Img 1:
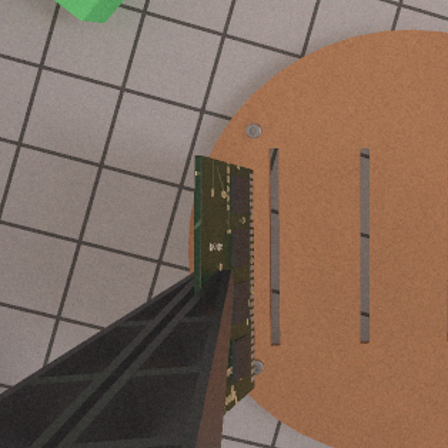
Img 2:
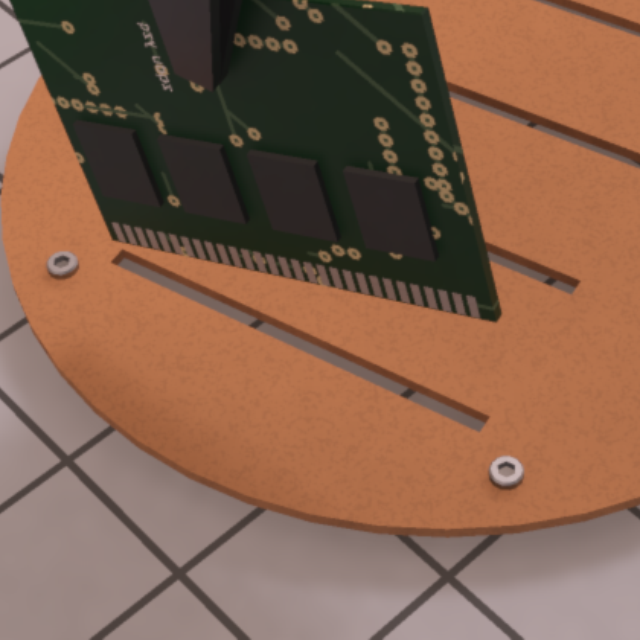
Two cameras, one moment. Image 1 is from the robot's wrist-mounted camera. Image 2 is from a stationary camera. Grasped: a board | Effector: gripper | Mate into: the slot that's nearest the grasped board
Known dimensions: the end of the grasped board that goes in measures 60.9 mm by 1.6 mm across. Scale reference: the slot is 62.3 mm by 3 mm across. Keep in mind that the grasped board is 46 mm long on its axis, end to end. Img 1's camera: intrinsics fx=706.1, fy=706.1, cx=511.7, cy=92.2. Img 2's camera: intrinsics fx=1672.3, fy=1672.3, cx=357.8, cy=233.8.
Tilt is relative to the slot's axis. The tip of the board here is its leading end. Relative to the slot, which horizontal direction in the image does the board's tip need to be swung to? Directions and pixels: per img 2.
Left
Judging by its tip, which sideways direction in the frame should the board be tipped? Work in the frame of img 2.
Left
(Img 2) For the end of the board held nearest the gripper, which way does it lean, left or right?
left
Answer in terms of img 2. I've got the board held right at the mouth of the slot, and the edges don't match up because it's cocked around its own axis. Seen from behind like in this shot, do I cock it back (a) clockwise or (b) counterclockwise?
a
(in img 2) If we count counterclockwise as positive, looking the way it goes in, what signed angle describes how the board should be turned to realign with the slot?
-3°
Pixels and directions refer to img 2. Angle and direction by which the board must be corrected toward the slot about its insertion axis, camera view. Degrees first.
3° clockwise
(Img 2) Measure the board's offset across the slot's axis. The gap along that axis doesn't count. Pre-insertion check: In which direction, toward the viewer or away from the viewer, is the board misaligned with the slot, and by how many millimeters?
Toward the viewer, 4.0 mm
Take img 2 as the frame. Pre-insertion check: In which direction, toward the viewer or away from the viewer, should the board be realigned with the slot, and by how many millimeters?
Away from the viewer, 4.0 mm
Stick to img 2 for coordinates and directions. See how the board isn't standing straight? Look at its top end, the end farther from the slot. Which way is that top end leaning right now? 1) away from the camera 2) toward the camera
1
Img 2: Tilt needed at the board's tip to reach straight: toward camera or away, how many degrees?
Away, 9°
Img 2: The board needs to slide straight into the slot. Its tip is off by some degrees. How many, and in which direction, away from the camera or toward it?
9 degrees, toward the camera.
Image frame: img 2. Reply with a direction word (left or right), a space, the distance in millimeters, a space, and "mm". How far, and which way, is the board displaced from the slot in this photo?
right 1.4 mm
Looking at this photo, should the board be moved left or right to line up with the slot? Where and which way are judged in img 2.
It should be moved left.
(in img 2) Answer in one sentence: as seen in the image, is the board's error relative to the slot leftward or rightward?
Its error is rightward.
